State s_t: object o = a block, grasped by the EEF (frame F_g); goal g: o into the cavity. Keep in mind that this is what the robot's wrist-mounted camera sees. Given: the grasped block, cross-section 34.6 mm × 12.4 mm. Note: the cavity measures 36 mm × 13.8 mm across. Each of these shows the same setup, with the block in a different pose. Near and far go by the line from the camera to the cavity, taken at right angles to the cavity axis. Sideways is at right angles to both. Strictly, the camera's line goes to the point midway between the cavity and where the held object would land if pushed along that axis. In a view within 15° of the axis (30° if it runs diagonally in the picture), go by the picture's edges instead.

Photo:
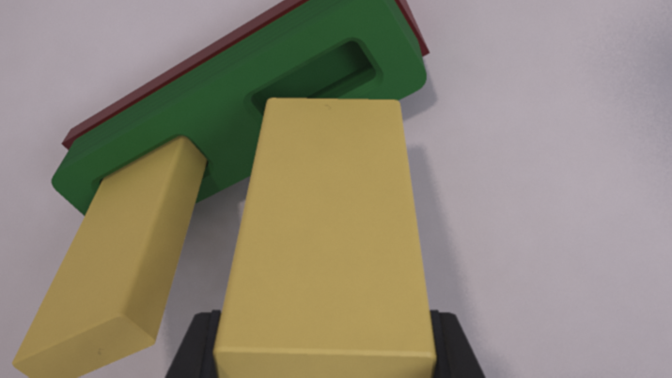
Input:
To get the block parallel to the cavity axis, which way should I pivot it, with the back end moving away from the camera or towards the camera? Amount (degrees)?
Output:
1° away

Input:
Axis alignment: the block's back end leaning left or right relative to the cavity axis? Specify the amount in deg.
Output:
1° left
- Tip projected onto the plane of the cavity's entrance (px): [333, 89]

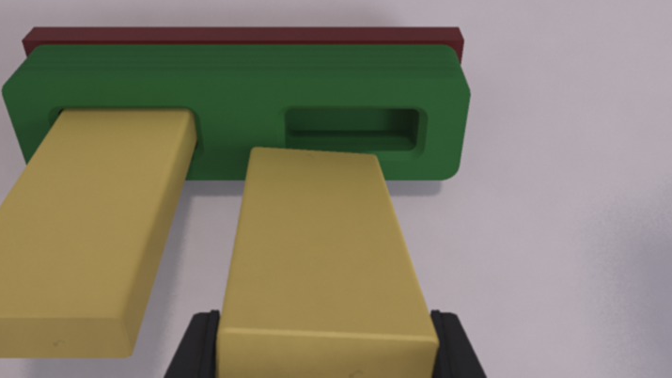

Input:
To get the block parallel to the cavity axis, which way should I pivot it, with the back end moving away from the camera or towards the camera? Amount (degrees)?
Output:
14° away

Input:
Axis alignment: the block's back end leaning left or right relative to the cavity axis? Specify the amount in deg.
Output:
3° right
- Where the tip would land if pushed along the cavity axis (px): [313, 166]

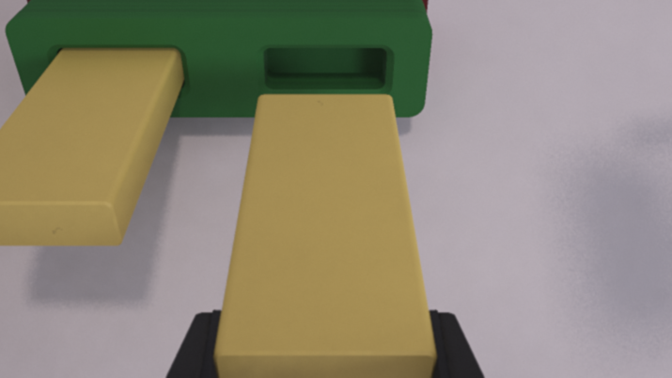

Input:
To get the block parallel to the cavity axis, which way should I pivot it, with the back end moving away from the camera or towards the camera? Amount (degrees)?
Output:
0°

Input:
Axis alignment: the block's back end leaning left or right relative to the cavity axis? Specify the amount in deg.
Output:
0°
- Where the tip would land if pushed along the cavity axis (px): [325, 72]

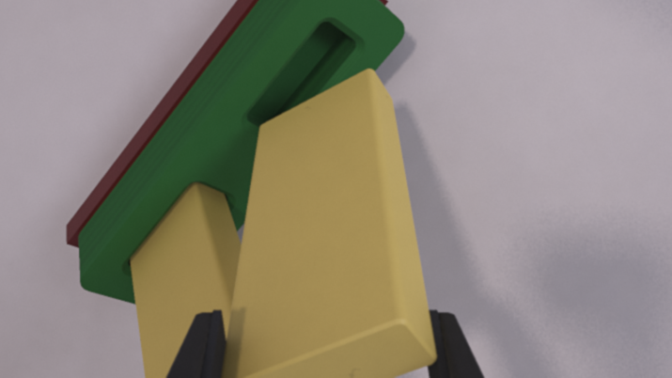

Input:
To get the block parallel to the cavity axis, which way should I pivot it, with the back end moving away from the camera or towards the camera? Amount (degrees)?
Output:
10° away

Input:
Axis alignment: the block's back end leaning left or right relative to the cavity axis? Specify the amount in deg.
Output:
17° left
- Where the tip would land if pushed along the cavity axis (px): [308, 88]

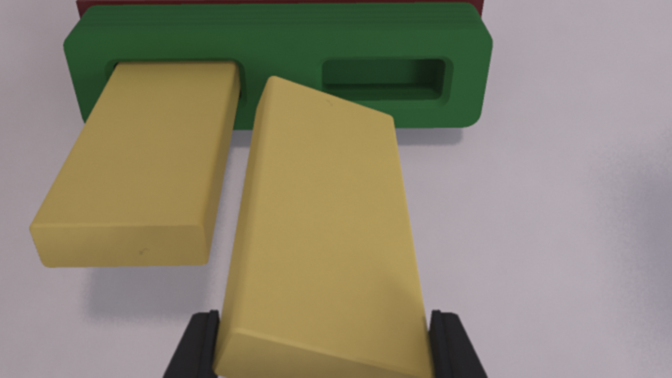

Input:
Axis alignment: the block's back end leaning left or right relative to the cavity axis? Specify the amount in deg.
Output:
1° left
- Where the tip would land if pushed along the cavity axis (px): [323, 76]
